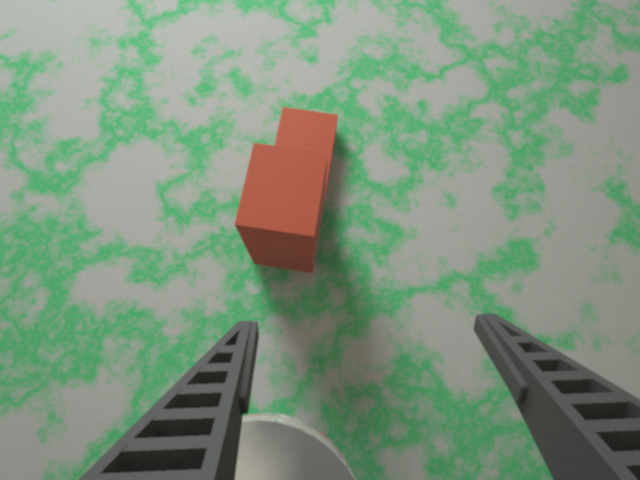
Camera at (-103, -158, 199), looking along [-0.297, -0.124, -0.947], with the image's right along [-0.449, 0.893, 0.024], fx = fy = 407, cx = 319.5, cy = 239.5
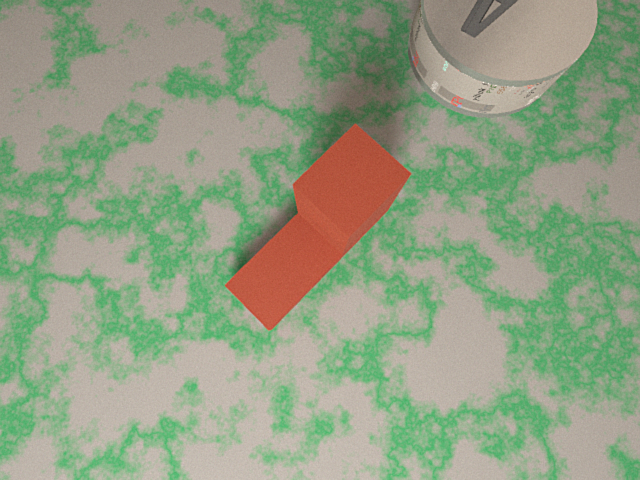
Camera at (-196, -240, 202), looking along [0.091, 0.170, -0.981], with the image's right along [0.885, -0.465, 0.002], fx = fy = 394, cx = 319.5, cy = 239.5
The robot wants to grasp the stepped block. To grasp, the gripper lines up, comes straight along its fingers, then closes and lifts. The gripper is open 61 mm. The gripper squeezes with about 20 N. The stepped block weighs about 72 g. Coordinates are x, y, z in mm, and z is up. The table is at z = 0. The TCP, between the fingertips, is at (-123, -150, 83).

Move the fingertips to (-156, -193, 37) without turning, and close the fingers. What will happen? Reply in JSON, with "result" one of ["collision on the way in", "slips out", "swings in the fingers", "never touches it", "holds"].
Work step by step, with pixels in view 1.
Open fingertips: (222, 224) and (366, 221)
Their height above the table: 37 mm
Way in: clear.
The fingers overlap it by 20 mm from their tips.
Width at the pads: 31 mm
Once gripped, the pads press on it head-on.
Weight: about 72 g
Center of mass: (291, 198)
The pads can hold that.
Answer: {"result": "holds"}

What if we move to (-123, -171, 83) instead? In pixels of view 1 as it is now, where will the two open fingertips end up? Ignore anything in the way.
(194, 294) and (405, 288)

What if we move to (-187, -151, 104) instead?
(362, 109) and (577, 106)

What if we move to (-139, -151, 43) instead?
(289, 300) and (446, 295)

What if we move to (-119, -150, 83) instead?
(251, 341) and (469, 334)

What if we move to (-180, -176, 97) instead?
(271, 108) and (473, 105)

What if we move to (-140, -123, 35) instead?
(354, 333) and (506, 328)

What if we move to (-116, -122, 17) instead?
(327, 393) and (471, 388)
